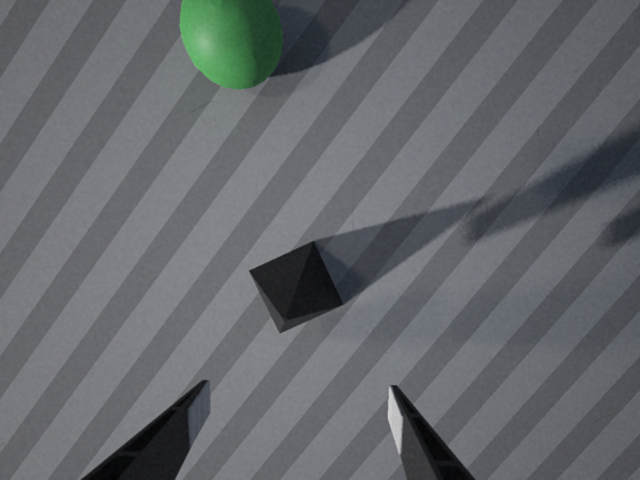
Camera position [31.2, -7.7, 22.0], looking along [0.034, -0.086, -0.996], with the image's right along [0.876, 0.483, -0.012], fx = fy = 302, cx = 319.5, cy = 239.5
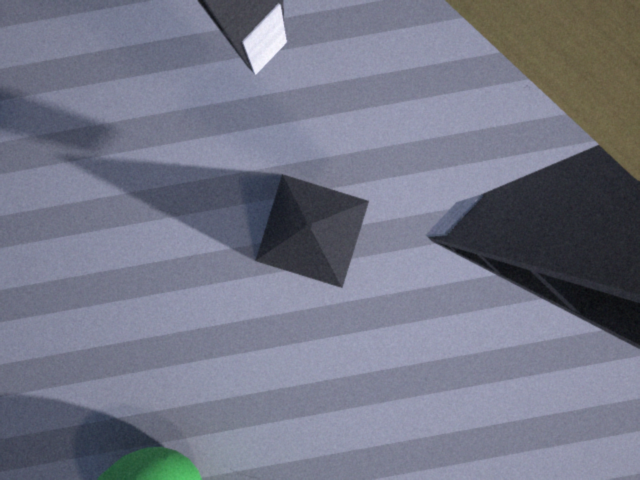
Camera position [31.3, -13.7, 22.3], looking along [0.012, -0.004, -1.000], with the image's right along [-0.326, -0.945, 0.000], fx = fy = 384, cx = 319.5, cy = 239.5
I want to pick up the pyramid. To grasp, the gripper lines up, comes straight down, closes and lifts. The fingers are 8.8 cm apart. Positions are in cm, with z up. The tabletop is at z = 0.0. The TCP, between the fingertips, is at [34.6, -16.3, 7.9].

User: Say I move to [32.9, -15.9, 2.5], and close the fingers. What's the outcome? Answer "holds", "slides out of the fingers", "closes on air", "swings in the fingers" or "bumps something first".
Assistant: slides out of the fingers

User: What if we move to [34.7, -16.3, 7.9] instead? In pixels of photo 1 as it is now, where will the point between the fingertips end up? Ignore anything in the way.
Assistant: [300, 399]

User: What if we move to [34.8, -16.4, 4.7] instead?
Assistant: [306, 369]

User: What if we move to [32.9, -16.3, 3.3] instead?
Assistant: [281, 343]

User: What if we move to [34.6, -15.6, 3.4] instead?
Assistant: [309, 347]

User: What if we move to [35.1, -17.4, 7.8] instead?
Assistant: [296, 421]

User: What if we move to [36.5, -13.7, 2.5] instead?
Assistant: [348, 330]

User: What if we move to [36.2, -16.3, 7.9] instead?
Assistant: [326, 413]

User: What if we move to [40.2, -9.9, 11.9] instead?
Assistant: [515, 393]
